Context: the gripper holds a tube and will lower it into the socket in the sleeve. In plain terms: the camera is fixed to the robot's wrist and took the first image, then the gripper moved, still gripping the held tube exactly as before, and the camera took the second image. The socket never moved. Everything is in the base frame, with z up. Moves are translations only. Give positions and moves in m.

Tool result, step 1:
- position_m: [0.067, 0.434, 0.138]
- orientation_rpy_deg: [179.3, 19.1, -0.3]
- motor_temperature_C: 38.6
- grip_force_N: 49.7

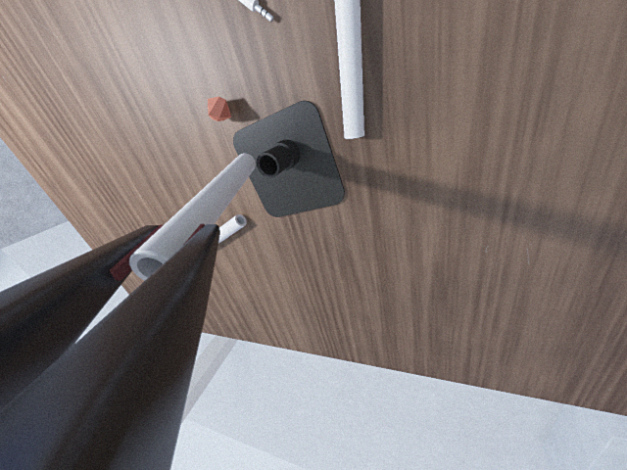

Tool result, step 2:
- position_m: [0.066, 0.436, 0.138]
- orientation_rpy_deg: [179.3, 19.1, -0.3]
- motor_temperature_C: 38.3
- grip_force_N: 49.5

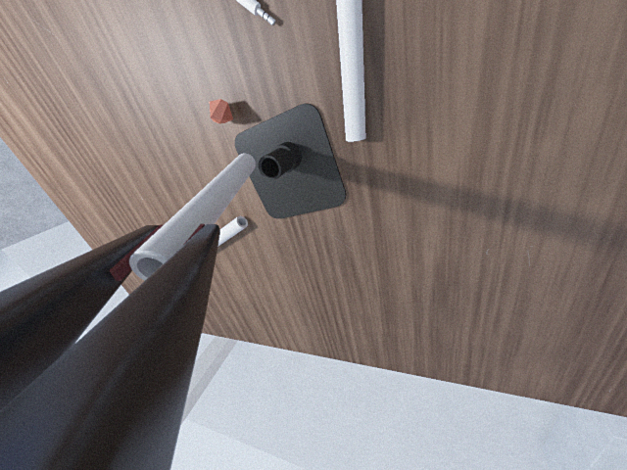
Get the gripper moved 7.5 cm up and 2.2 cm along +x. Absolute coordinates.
[0.088, 0.436, 0.213]

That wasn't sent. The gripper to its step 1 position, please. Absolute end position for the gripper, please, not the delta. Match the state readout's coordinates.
[0.067, 0.434, 0.138]
